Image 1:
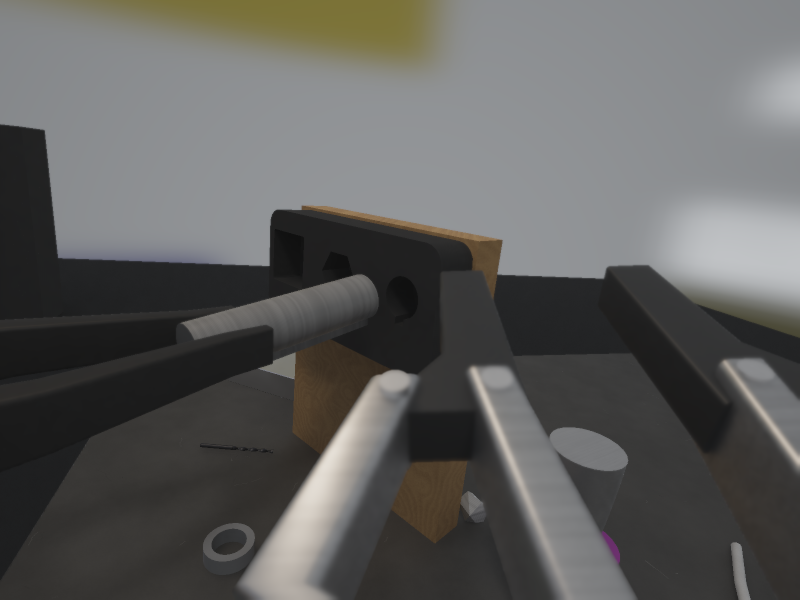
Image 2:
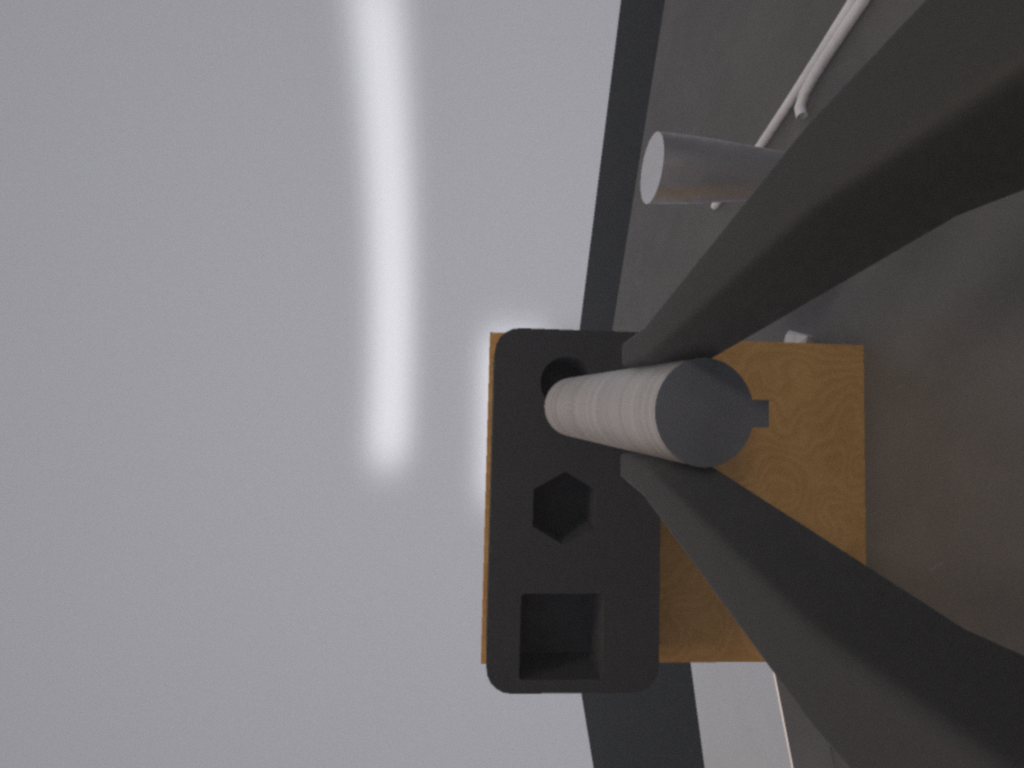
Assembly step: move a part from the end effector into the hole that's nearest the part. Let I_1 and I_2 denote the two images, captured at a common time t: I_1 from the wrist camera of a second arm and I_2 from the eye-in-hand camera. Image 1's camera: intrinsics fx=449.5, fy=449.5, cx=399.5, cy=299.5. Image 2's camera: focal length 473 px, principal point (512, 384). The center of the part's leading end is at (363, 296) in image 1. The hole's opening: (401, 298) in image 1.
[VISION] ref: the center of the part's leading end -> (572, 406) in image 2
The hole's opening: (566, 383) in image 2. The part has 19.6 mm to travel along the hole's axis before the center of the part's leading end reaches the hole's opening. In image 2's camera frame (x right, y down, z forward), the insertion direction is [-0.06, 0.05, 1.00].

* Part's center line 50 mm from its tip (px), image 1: (285, 321)
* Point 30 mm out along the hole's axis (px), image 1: (362, 305)
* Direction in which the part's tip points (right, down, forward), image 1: [0.70, -0.25, 0.67]
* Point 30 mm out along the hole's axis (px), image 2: (580, 379)
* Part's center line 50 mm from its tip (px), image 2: (621, 408)
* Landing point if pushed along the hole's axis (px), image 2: (565, 406)
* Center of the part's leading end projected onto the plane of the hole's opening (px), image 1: (388, 292)

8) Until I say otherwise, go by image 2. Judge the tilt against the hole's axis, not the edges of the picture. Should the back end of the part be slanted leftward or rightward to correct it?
It should be slanted leftward.

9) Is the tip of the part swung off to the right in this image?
No.

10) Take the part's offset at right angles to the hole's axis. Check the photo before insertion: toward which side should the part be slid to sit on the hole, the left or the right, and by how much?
The right, 1.0 mm

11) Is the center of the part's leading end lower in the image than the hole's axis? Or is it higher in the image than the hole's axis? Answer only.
Lower

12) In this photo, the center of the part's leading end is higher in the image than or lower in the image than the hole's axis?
Lower

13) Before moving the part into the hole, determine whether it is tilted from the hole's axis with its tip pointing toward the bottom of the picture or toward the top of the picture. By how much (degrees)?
Up, 1°

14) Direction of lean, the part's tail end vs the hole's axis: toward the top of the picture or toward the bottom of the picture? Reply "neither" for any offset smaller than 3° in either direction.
neither
